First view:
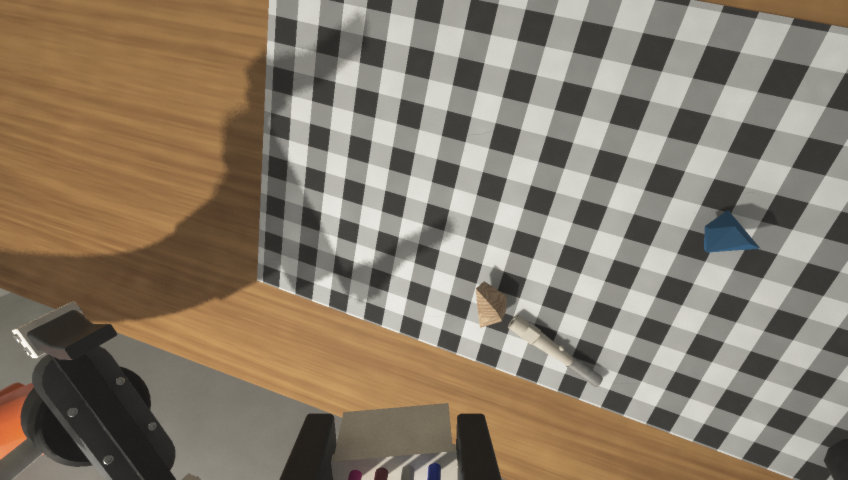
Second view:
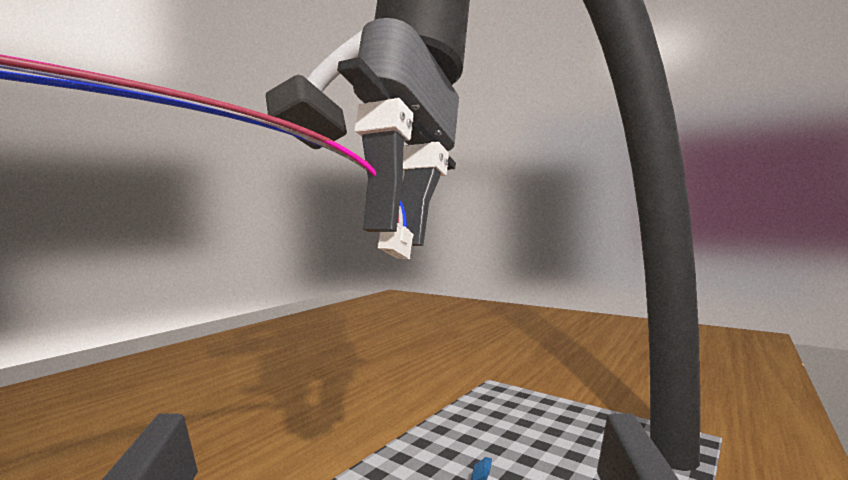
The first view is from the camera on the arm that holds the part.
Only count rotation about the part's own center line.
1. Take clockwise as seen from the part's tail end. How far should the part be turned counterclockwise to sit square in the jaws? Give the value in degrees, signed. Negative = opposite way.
-6
